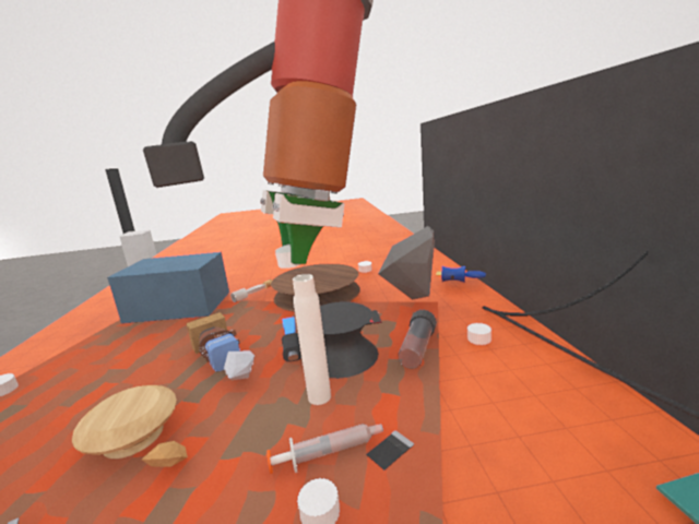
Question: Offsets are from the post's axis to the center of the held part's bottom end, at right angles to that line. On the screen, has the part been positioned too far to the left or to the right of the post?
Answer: It has been positioned too far to the left.

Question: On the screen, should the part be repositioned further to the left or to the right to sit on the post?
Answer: It should be repositioned further to the right.

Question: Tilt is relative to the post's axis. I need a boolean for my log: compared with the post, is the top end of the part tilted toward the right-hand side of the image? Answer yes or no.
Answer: no

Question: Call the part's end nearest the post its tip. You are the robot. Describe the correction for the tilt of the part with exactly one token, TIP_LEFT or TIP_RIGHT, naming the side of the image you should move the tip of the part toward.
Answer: TIP_LEFT

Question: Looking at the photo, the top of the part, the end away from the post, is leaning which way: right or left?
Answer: left
